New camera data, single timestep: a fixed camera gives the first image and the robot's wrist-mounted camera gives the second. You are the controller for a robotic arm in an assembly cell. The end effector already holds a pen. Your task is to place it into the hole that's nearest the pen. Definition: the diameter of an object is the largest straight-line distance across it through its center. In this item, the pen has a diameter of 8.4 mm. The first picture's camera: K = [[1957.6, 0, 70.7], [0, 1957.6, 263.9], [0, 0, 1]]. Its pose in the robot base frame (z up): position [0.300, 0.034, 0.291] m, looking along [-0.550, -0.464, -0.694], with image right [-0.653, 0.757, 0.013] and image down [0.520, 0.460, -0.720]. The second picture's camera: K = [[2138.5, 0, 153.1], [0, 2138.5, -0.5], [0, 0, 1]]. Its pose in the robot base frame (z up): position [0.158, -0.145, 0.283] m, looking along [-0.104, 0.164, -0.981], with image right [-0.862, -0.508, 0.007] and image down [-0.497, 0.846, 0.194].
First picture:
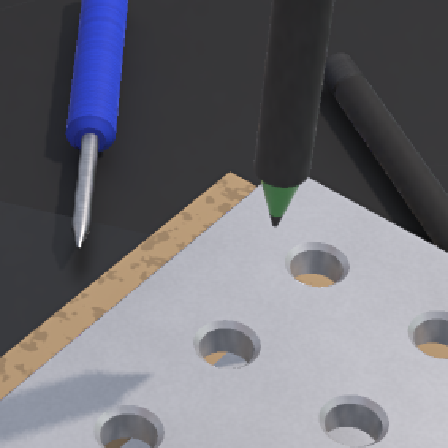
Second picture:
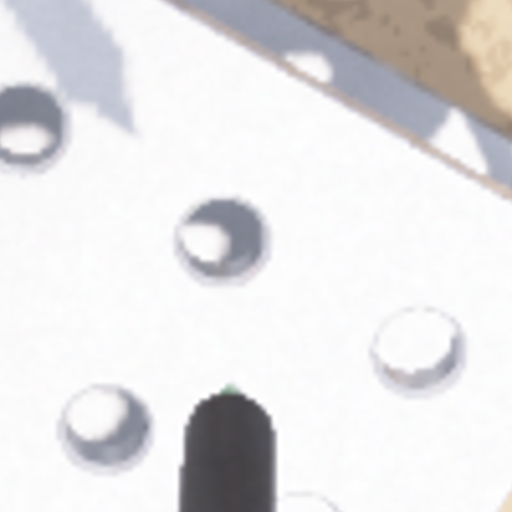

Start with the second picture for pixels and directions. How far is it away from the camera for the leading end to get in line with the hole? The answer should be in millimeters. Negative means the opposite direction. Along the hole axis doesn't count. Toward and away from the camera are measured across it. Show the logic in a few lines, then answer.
The second picture: leading end at [231, 384], hole at [223, 242]
The first picture: leading end at [274, 225], hole at [227, 344]
Let g be the gap along the axis, d the offset away from the second picture's camera, and s the offset to the right in the second picture
s ≈ -0.9 mm
In the second picture it looks 13.6 mm out along the axis: 0.31 g + 0.95 d + 0.01 s = 13.6
In the first picture it looks 18.8 mm out along the axis: 0.69 g + 0.05 d + 0.72 s = 18.8
Solving: g = 27.8 mm, d = 5.3 mm
Answer: -5.3
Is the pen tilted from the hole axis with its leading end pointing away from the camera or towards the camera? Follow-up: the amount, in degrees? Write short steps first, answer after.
If it were straight, the pen would be seen about 22° from end-on
It's seen about 22° from end-on
Its tail end leans 22 - 22 = 0°
Answer: 0°
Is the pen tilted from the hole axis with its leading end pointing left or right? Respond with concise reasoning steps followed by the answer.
Leading end at [231, 384]
20 mm back along its center line: [227, 470]
If it were straight, that would be at [241, 469]
The difference has a component of 13.8 px left
At about 11.48 px/mm, that's 13.8 / 11.48 = 1.2 mm
Its tail end leans asin(1.2 / 20) = 3° that way, so its leading end points right
Answer: Right
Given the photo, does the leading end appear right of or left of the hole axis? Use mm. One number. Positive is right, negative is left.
-0.9
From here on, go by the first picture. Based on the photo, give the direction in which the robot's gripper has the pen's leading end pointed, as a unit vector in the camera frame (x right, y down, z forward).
[-0.01, 0.68, 0.74]
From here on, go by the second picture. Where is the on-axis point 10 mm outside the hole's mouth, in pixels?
[226, 271]
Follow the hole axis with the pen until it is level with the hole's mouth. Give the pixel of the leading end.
[221, 290]
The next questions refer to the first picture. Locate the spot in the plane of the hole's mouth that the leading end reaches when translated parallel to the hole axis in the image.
[260, 349]
